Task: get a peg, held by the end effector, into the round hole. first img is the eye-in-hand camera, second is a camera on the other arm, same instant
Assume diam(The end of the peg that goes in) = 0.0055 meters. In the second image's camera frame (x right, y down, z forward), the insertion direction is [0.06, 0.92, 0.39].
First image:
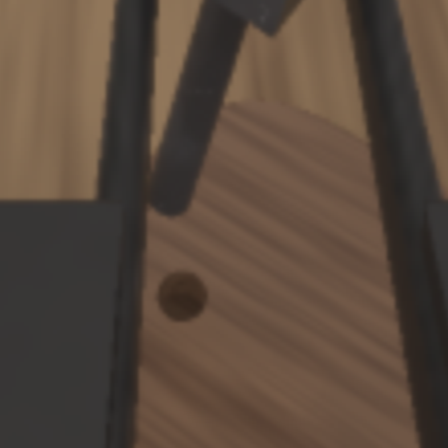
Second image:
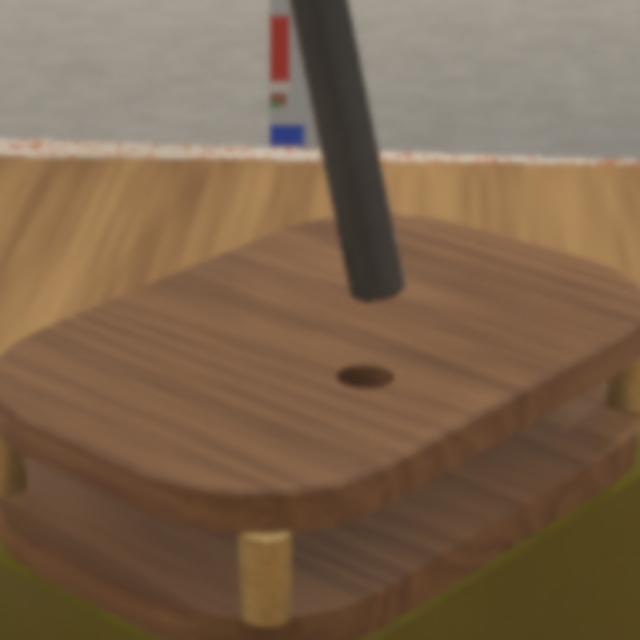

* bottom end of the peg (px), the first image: (168, 195)
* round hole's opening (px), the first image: (182, 295)
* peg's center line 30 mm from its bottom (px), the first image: (221, 22)
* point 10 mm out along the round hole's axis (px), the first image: (181, 243)
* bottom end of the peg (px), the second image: (378, 292)
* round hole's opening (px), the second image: (365, 376)
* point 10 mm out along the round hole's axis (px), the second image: (366, 287)
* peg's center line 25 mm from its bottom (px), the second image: (329, 51)
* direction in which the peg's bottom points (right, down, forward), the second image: [0.25, 0.92, 0.31]
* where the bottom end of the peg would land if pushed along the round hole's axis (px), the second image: (376, 397)
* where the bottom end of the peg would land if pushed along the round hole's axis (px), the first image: (169, 256)
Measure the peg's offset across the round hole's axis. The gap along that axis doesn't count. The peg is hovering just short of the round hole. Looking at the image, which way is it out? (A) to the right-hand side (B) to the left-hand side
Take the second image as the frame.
A
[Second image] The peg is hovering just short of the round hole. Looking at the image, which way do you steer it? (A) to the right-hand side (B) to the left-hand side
B
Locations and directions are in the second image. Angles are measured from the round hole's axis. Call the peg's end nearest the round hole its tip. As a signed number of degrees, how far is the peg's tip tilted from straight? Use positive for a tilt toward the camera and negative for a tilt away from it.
+2°
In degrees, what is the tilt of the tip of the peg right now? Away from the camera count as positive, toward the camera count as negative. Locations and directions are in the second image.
-2°
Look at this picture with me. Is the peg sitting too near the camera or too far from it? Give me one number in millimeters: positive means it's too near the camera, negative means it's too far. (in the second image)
+4.8 mm
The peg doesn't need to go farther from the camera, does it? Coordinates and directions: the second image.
Yes, it does.
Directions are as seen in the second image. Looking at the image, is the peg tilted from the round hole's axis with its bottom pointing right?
yes
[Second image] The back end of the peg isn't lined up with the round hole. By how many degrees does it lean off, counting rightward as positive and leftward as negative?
-12°
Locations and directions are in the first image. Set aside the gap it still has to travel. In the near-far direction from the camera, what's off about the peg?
It's too far from the camera.
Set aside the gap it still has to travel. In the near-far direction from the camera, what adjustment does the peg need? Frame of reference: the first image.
Move it nearer the camera.
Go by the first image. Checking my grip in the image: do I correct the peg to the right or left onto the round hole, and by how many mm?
Right, 1.4 mm
